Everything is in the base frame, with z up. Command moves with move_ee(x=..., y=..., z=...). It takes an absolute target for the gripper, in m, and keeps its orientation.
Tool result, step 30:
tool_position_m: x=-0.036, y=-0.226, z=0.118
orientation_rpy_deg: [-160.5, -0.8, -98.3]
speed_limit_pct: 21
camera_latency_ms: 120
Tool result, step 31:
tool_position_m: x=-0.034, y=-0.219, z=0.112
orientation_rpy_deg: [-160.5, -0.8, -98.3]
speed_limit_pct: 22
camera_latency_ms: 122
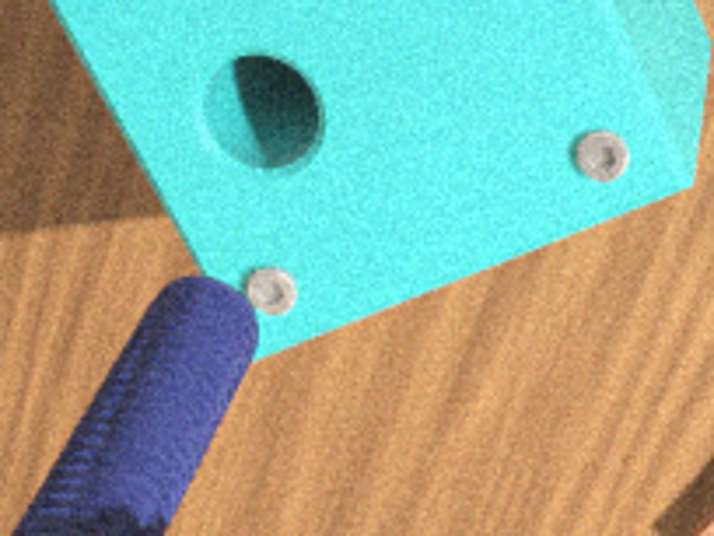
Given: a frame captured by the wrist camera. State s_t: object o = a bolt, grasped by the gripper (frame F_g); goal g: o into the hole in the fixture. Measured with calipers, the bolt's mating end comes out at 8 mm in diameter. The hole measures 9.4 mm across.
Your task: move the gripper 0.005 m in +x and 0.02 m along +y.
move_ee(x=-0.029, y=-0.199, z=0.112)

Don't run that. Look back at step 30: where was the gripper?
x=-0.036, y=-0.226, z=0.118
